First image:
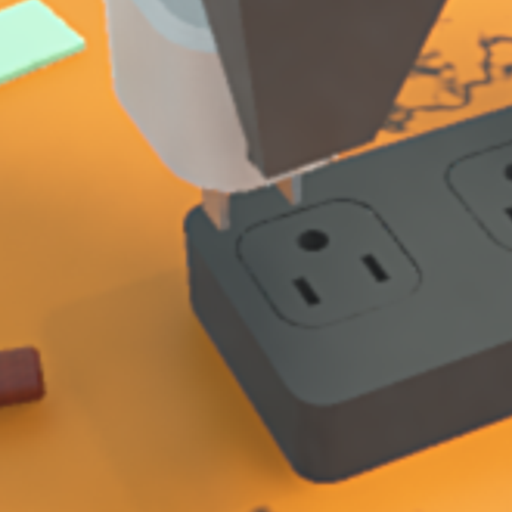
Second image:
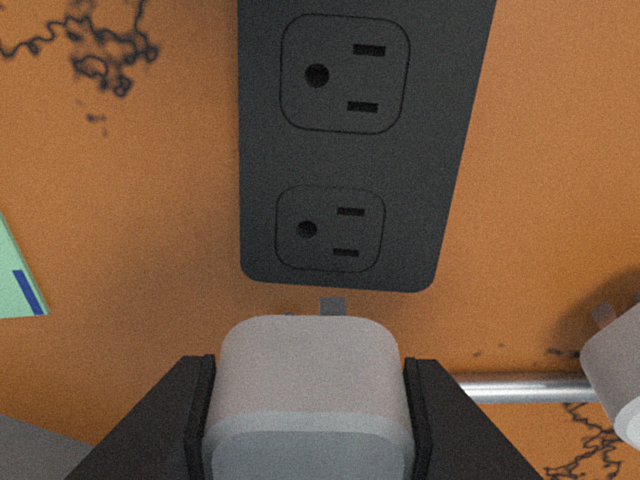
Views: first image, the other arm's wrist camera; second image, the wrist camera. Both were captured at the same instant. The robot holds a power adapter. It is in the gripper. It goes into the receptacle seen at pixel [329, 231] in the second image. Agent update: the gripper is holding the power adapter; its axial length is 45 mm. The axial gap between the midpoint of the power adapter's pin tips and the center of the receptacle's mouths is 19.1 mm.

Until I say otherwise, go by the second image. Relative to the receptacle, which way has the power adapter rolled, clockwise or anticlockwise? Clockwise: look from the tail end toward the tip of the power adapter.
Anticlockwise
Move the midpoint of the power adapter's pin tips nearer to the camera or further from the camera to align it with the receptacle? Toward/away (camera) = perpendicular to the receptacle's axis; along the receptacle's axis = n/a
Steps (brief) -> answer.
The second image: tip at (310, 318), receptacle at (329, 231)
The first image: tip at (237, 187), receptacle at (327, 261)
Let g be the gap along the axis, d the offset away from the second image's camera, and s the offset to the right in the second image
s ≈ -3.7 mm
In the second image it looks 21.7 mm out along the axis: 0.52 g + 0.86 d + 0.02 s = 21.7
In the first image it looks 12.1 mm out along the axis: 0.74 g - 0.3 d - 0.6 s = 12.1
Solving: g = 19.0 mm, d = 13.9 mm
Final answer: Nearer
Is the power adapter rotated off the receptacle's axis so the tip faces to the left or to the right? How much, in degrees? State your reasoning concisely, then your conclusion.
Tip at (310, 318)
30 mm back along its center line: (309, 414)
If it were straight, that would be at (304, 414)
The difference has a component of 4.2 px to the right
At about 4.92 px/mm, that's 4.2 / 4.92 = 0.9 mm
Its tail end leans asin(0.9 / 30) = 2° that way, so its tip points to the left
Final answer: Left, 2°
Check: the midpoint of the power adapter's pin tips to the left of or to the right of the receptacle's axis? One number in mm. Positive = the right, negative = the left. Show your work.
Tip at (310, 318), receptacle at (329, 231)
Gap along the axis ≈ 19.1 mm
Pushed straight in, it lands at (313, 273)
Its miss has a component of 13.7 px to the left
Scale that way ≈ 3.69 px/mm
Offset = 13.7 / 3.69 = 3.7 mm
Final answer: -3.7
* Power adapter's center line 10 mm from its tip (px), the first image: (235, 139)
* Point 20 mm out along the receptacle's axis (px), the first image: (325, 169)
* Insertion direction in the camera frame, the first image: [-0.02, 0.73, 0.69]
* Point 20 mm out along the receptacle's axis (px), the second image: (327, 275)
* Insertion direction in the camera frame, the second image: [0.03, -0.54, 0.84]
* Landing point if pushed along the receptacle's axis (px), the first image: (243, 275)
